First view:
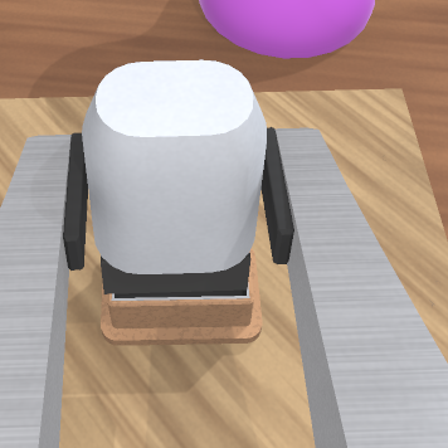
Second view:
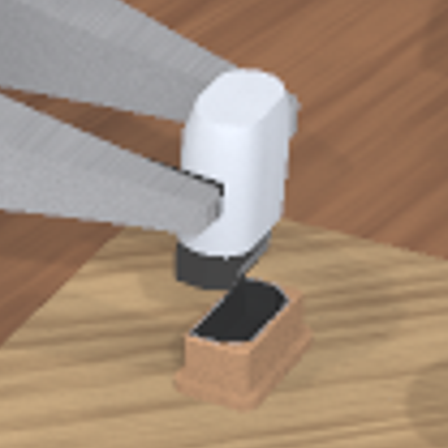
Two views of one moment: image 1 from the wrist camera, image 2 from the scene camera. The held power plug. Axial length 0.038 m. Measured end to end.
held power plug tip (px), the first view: (174, 260)
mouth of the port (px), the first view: (179, 264)
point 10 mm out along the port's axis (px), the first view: (178, 237)
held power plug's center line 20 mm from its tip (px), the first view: (174, 183)
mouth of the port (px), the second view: (243, 312)
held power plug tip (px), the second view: (225, 260)
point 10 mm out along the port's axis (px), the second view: (243, 270)
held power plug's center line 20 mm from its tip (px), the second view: (233, 176)
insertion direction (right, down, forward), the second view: [0.11, 0.83, 0.55]
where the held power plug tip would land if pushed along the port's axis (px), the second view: (226, 305)
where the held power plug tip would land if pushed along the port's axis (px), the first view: (175, 288)
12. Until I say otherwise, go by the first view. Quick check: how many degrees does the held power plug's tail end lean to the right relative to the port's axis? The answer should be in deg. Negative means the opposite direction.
+1.3
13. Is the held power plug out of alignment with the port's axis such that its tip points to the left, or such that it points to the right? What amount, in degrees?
1.3° left
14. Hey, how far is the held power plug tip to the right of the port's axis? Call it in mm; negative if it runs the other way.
-0.9
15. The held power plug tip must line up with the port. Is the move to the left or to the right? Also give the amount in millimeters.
0.9 mm right
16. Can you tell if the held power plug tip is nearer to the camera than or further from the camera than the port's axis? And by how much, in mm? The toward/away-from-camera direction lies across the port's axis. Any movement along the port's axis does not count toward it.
4.2 mm nearer
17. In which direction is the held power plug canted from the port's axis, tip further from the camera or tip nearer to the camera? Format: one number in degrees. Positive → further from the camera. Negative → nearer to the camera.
-6.0
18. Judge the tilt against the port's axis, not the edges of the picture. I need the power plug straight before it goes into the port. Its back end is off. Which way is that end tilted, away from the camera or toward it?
Away from the camera.
